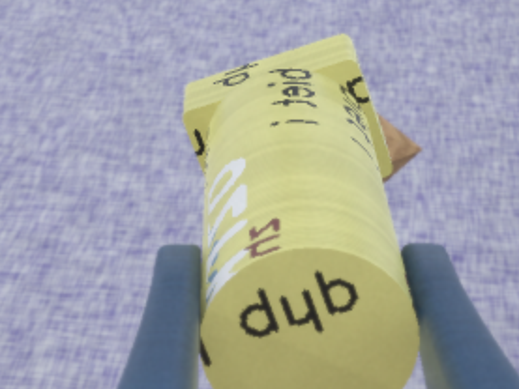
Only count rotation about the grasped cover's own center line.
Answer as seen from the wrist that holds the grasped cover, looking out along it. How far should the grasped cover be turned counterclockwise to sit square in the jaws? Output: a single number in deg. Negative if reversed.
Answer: -19
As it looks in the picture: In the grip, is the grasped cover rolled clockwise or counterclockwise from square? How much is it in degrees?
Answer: Counterclockwise, 19°
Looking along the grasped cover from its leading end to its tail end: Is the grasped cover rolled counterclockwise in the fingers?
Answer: No
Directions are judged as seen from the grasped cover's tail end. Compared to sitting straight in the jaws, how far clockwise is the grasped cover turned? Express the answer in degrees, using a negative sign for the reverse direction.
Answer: -19
